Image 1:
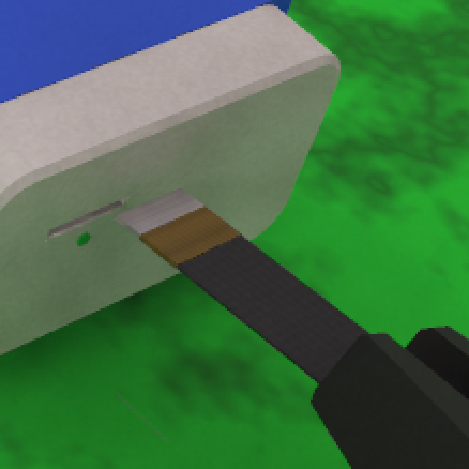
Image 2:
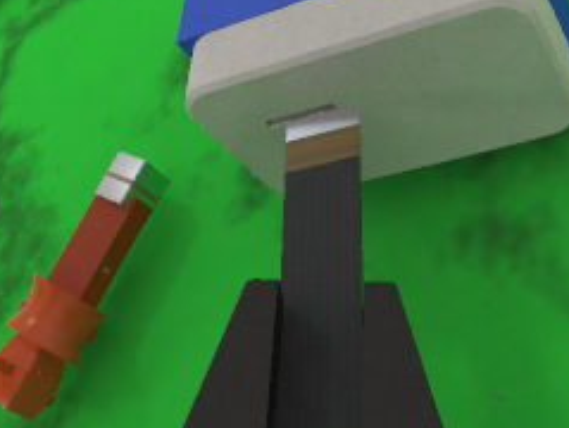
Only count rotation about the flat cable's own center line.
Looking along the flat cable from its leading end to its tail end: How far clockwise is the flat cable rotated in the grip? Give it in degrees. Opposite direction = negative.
20
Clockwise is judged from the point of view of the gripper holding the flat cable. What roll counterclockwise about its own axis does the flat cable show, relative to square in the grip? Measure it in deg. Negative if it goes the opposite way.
20
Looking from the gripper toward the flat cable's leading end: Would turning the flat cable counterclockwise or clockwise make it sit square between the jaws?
clockwise
